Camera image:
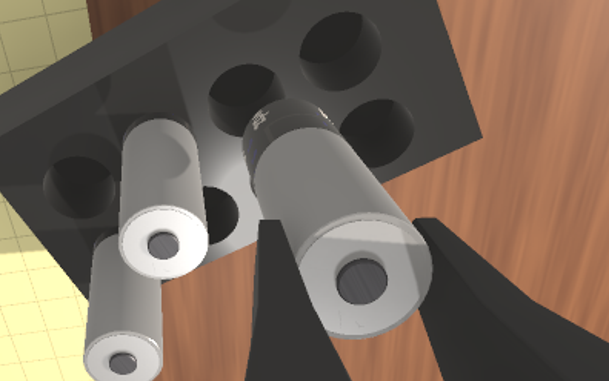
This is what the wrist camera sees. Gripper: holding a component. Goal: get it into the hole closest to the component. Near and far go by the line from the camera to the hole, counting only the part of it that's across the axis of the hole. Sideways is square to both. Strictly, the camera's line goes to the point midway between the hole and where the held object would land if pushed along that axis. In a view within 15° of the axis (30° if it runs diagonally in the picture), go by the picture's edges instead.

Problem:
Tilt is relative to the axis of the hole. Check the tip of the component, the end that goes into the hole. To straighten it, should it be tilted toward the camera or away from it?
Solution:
Toward the camera
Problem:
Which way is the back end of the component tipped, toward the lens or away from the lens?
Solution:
Toward the lens
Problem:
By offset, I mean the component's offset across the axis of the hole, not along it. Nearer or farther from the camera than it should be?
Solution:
nearer
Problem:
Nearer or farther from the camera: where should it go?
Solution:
farther
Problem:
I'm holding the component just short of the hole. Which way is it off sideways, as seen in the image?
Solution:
Right.
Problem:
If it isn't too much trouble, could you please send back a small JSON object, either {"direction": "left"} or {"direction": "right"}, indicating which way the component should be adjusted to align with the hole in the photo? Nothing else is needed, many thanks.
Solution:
{"direction": "left"}
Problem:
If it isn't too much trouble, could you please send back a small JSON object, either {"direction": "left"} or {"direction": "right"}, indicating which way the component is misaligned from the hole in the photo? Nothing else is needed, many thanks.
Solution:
{"direction": "right"}
